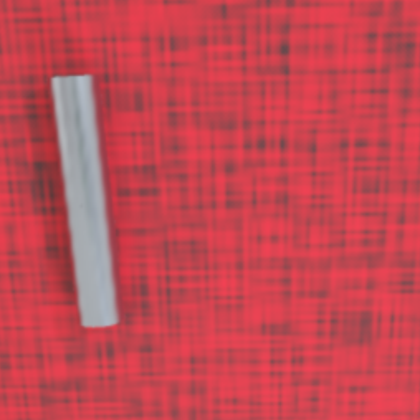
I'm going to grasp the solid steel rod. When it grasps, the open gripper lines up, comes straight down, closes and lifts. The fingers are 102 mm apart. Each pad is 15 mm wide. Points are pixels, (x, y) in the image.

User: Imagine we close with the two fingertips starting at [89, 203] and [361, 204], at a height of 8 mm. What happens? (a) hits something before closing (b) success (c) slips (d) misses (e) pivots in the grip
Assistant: a
